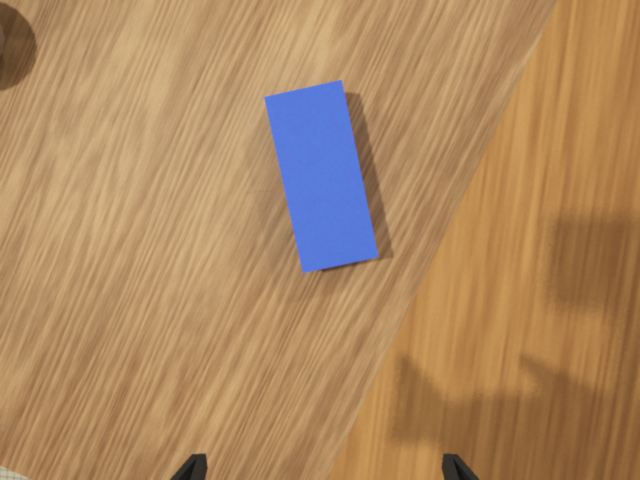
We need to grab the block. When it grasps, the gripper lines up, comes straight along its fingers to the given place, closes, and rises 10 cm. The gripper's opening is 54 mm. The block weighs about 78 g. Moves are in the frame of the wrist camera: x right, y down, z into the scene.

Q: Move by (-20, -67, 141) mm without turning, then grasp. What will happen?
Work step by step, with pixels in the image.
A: Open fingertips: (230, 208) and (336, 208)
Their height above the table: 15 mm
Way in: a finger hits the block at (340, 221).
Answer: A finger hits the block on the way in.

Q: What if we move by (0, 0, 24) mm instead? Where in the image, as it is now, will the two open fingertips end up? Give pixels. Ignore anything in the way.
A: (226, 422) and (420, 422)

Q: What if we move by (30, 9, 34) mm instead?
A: (334, 439) and (515, 439)

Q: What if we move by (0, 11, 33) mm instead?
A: (232, 447) and (414, 447)
